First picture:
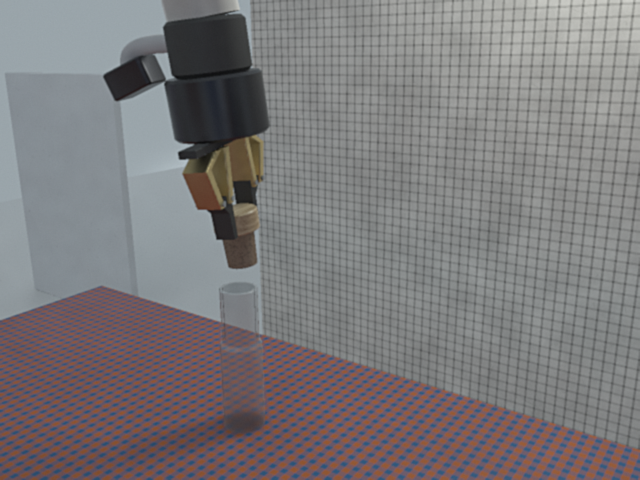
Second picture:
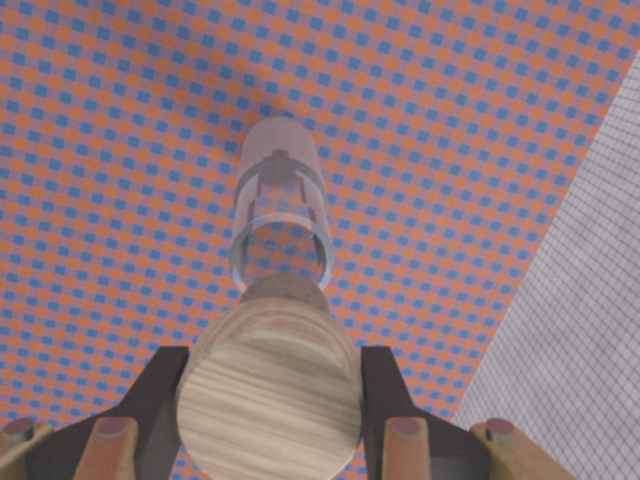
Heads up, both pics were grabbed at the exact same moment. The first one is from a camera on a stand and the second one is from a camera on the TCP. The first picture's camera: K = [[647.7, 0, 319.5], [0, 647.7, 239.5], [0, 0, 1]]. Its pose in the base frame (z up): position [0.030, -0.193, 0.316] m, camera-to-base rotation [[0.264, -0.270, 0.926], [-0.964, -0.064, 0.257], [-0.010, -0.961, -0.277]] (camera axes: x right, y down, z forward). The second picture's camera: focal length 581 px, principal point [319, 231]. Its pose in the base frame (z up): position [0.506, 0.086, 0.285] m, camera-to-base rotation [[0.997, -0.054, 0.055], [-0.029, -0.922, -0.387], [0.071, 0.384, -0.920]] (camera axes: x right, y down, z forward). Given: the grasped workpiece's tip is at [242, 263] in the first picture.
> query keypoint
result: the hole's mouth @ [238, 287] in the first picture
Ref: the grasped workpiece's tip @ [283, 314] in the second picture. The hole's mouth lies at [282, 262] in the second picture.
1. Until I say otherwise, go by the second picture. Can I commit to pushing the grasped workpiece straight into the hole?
Not yet. Swing the grasped workpiece's back end 4 degrees to the right and 5 degrees further from the camera, pivoting on its tip. Move the grasped workpiece 5 mm nearer to the camera. Then slide it straight in.
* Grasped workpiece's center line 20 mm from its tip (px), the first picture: [239, 240]
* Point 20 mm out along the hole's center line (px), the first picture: [237, 265]
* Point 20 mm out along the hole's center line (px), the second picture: [283, 295]
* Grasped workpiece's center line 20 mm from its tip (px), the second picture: [278, 352]
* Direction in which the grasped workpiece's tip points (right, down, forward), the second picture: [0.00, -0.30, 0.95]
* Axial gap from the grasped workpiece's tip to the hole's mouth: 22 mm
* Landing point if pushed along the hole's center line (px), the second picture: [282, 278]
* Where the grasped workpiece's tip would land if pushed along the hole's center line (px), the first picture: [243, 288]
